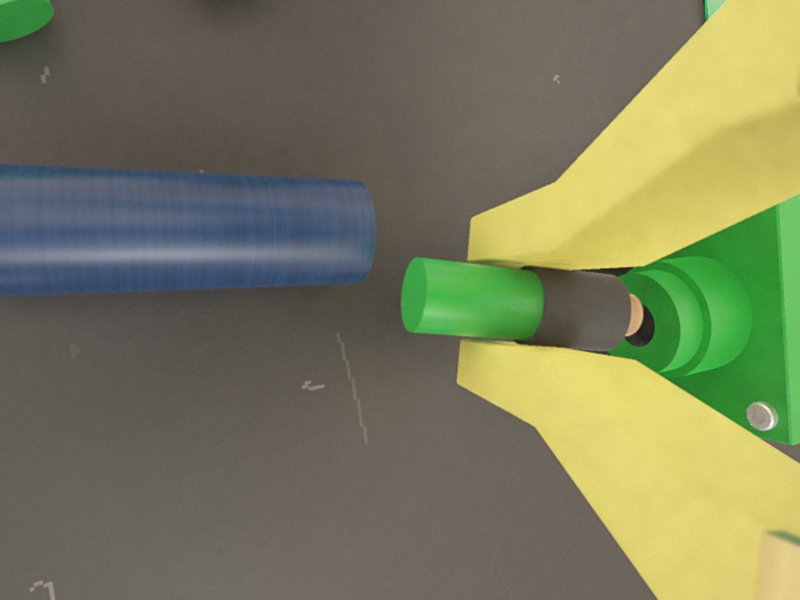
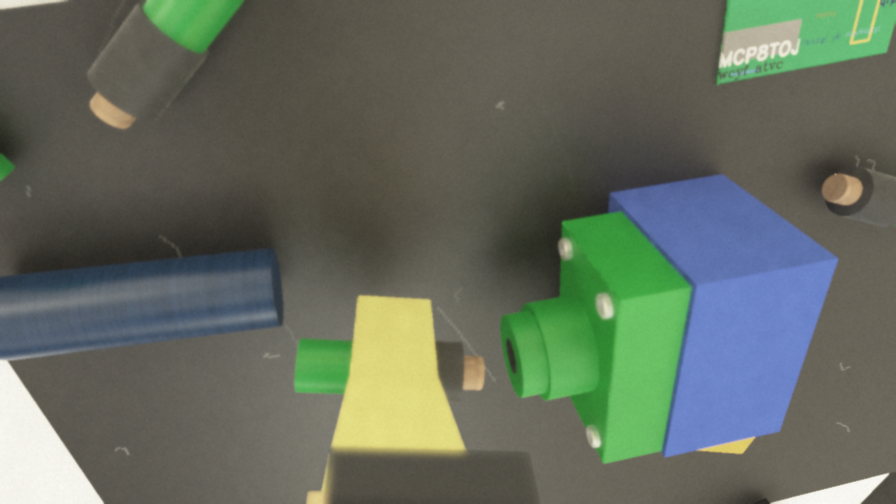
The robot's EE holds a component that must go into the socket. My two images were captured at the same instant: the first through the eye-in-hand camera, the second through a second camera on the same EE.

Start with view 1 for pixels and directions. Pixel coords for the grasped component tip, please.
(628, 315)
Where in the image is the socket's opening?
(635, 324)
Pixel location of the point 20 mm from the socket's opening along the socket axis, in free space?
(566, 337)
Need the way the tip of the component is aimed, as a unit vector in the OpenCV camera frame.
[0.95, 0.09, 0.31]
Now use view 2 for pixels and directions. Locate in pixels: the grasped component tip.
(481, 373)
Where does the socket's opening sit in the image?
(511, 356)
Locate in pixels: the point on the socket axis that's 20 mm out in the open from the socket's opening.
(440, 370)
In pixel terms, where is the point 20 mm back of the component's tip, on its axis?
(404, 369)
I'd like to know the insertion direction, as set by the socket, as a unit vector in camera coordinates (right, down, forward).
[0.98, -0.17, 0.12]
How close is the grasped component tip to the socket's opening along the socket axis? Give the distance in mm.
10.3 mm
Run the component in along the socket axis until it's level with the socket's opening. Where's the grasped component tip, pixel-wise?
(519, 365)
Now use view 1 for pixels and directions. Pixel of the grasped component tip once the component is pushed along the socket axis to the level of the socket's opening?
(664, 308)
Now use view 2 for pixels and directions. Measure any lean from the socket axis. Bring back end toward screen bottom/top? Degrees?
Toward screen bottom, 13°
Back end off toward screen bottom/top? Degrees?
Toward screen top, 13°
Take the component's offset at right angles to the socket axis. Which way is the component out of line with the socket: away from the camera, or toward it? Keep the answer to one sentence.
It is out of line toward the camera.
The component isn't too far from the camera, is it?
No, it isn't.
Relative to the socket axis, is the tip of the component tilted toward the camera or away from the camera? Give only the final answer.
Away
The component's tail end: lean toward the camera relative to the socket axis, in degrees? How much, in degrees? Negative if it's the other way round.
3
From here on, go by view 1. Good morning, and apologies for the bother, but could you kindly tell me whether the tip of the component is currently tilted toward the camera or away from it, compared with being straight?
Toward
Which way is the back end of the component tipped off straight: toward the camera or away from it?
The back end is tipped away from the camera.
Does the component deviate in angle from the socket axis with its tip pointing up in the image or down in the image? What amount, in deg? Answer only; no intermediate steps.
13 degrees down
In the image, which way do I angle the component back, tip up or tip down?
Tip up
